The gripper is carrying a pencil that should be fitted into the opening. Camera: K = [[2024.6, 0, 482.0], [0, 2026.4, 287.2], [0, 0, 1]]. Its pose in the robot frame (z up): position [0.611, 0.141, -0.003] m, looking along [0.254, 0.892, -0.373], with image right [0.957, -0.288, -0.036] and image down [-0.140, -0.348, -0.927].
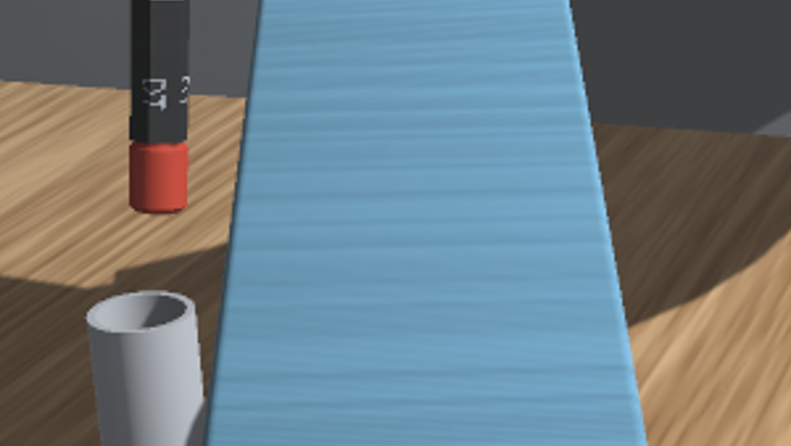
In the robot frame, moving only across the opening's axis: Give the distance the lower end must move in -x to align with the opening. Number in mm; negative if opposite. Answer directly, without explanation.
3
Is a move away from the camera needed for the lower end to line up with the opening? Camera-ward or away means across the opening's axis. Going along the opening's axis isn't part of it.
Yes
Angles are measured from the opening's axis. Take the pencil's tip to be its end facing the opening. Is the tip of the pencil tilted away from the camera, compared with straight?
No
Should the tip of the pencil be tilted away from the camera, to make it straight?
Yes
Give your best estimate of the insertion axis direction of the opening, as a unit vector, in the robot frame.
[0.00, 0.00, -1.00]
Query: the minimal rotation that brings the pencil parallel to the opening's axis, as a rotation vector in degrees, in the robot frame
[7, -7, 0]
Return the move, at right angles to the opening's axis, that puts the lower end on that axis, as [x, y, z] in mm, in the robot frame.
[-2.8, 14.8, 0.0]
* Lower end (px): (157, 210)
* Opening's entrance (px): (140, 311)
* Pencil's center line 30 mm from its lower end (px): (160, 12)
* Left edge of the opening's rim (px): (94, 316)
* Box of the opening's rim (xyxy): [94, 294, 186, 329]
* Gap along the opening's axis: 22 mm
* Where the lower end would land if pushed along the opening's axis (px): (171, 343)
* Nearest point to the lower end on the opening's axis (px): (127, 183)
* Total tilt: 10 degrees
